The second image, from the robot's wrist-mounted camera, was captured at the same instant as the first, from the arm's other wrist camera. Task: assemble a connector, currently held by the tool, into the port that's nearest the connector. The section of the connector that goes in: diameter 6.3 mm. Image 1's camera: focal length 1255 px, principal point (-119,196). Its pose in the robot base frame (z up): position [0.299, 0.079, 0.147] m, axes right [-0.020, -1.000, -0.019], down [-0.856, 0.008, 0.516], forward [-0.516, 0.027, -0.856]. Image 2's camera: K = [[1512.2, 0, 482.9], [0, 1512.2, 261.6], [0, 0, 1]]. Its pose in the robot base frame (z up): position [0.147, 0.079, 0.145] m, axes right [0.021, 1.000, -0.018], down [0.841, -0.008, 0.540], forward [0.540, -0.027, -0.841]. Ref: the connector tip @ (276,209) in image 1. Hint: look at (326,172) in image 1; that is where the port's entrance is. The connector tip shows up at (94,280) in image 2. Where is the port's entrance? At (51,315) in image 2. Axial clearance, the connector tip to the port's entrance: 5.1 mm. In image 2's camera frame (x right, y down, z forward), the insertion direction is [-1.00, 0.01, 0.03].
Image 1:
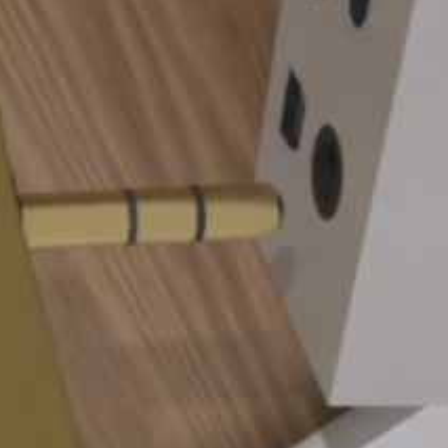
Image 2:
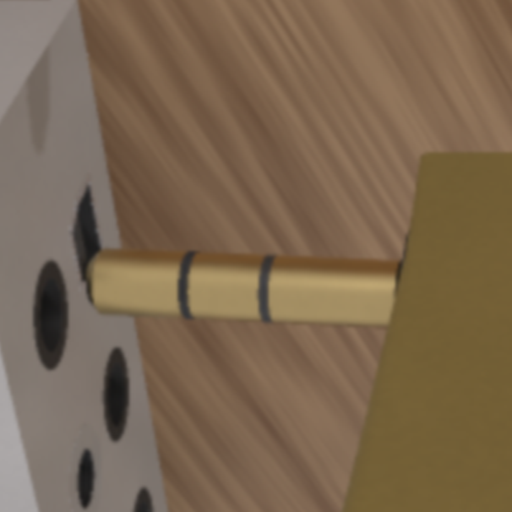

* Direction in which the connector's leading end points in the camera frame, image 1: [1.00, -0.05, 0.05]
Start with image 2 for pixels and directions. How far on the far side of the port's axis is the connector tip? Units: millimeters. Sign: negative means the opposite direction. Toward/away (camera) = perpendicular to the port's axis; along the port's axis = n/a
-3
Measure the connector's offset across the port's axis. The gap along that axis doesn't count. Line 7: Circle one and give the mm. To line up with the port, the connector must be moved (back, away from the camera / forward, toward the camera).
Back, away from the camera, 3 mm
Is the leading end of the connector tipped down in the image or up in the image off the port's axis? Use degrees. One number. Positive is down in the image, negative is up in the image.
-3
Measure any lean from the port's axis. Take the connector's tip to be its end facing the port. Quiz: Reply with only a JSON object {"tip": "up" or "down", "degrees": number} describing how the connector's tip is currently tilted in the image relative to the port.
{"tip": "up", "degrees": 3}
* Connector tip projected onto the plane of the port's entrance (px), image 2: (41,281)
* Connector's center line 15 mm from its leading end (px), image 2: (250,287)
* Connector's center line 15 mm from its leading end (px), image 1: (144,216)
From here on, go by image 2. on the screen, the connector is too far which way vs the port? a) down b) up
b
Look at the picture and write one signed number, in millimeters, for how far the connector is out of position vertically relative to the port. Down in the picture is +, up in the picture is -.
-3 mm
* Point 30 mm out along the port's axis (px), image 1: (54,174)
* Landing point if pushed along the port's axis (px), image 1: (322,209)
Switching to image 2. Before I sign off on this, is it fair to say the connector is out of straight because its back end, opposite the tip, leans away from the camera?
No
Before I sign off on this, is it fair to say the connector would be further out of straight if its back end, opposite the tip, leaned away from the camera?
No
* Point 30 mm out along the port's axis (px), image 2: (362,313)
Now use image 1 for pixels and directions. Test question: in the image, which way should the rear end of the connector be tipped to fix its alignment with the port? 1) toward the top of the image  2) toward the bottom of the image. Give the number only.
1
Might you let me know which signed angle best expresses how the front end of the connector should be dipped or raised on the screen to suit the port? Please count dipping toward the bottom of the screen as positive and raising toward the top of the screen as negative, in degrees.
+2°
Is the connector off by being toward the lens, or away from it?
Away from the lens, 2 mm.
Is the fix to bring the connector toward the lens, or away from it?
Toward the lens, 2 mm.
